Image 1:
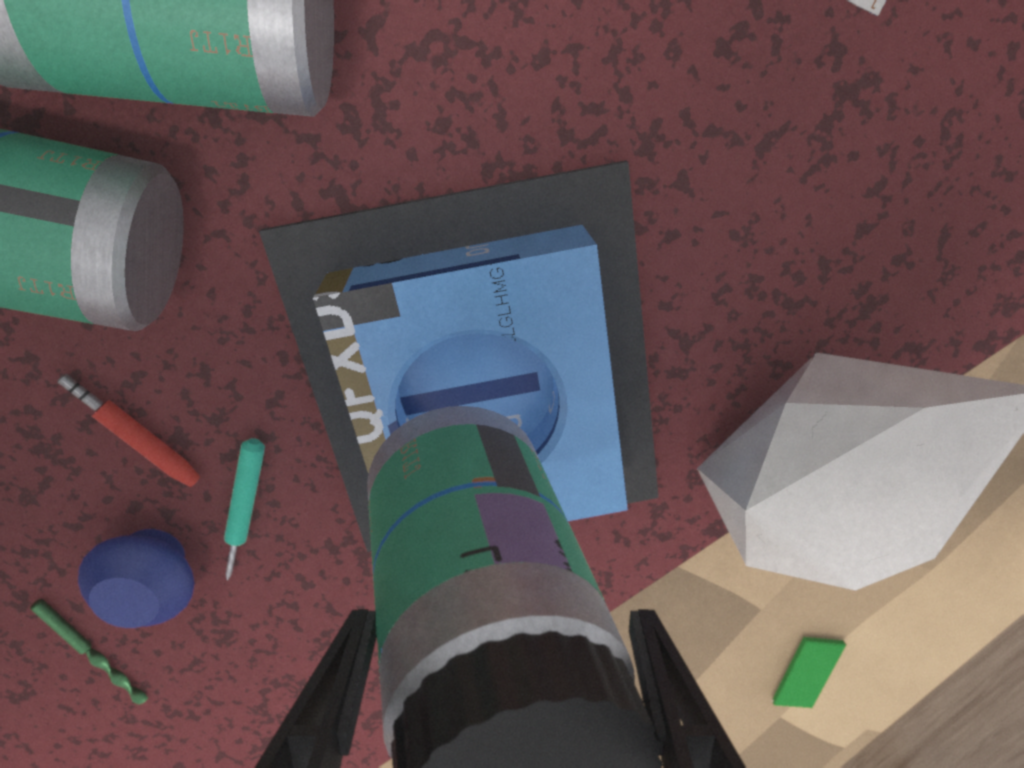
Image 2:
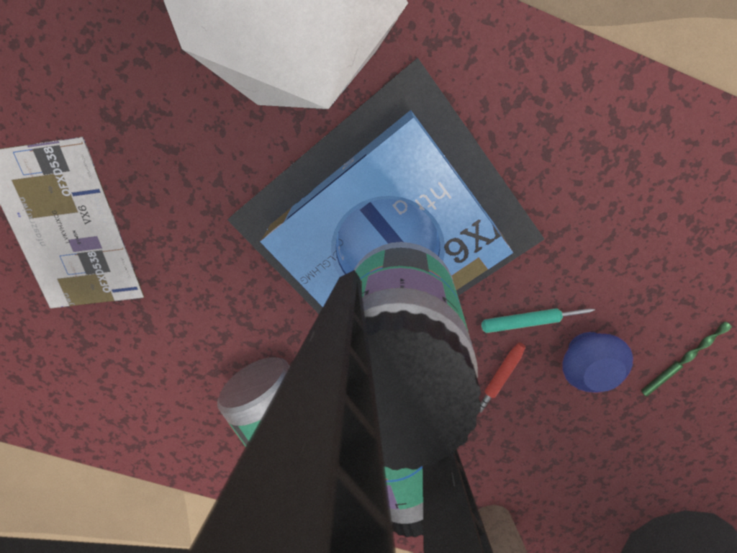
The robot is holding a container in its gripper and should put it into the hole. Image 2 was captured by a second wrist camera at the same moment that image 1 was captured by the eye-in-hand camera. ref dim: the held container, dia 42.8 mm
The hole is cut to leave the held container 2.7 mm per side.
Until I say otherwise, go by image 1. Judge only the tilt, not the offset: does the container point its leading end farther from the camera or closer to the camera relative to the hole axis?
closer
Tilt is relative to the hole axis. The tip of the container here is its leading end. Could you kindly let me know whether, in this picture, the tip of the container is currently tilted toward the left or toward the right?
The tip is tilted toward the left.
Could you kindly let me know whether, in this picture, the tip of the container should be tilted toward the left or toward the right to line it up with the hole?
The tip should be tilted toward the right.
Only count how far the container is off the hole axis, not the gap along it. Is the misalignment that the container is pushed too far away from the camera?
Yes
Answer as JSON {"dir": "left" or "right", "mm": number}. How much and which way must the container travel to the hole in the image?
{"dir": "right", "mm": 7.3}
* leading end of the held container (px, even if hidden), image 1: (453, 476)
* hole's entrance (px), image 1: (478, 413)
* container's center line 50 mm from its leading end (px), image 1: (492, 627)
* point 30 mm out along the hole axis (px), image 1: (482, 470)
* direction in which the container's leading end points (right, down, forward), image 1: [-0.22, -0.46, 0.86]
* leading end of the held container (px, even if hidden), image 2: (401, 291)
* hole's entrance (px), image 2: (387, 251)
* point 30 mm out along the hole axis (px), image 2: (388, 280)
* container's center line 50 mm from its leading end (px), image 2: (400, 345)
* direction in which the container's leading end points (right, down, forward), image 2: [0.07, -0.31, 0.95]
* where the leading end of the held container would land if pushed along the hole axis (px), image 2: (398, 262)
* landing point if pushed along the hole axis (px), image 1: (453, 419)
